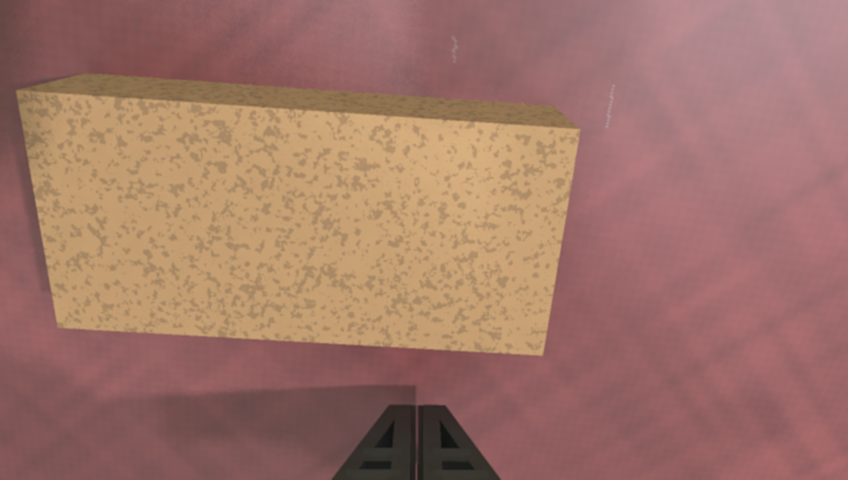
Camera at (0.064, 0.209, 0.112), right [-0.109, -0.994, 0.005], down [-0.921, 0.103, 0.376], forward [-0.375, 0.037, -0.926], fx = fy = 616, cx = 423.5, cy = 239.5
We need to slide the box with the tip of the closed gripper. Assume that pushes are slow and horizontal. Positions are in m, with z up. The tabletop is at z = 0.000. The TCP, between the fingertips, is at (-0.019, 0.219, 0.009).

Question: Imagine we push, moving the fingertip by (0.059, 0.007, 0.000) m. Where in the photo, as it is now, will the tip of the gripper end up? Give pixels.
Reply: (335, 146)

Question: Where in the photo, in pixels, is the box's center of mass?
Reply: (312, 213)

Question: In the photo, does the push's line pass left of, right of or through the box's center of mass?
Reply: Right of it

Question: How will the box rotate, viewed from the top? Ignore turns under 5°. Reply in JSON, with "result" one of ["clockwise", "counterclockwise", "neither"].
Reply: {"result": "counterclockwise"}
